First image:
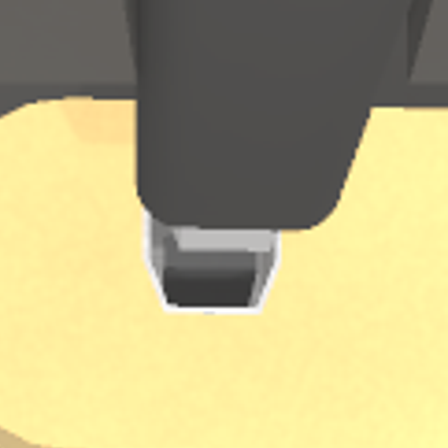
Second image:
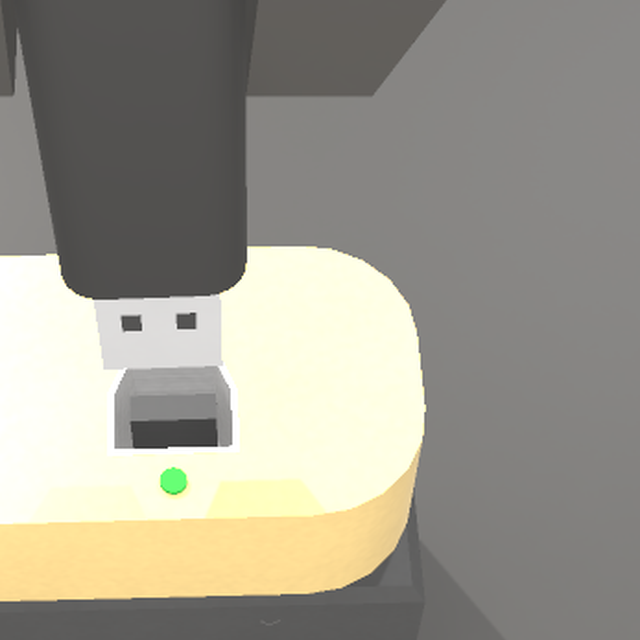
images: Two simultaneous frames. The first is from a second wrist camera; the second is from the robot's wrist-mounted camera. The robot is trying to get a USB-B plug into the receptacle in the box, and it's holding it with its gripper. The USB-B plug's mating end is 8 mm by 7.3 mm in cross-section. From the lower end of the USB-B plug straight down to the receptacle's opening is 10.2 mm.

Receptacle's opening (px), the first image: (212, 248)
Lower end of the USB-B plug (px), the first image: (224, 191)
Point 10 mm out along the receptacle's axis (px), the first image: (220, 194)
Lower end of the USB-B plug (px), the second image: (162, 324)
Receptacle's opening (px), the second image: (172, 401)
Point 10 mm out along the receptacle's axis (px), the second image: (166, 325)
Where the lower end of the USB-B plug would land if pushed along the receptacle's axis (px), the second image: (169, 402)
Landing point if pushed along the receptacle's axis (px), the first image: (216, 247)

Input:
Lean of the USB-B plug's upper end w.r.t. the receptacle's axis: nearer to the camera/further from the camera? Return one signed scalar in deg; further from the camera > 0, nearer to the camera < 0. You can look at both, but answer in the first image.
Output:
0

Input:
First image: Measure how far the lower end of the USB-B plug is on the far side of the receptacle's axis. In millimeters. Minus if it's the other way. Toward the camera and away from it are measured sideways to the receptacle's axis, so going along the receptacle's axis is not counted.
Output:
0.1

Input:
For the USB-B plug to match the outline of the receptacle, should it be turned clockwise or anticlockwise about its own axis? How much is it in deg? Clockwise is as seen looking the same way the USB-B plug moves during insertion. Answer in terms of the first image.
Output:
0 degrees

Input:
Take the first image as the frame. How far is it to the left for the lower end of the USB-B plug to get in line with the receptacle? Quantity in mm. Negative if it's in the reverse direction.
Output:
0.2

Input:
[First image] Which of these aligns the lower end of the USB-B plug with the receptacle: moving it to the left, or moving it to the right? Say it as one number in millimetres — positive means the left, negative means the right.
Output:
0.2
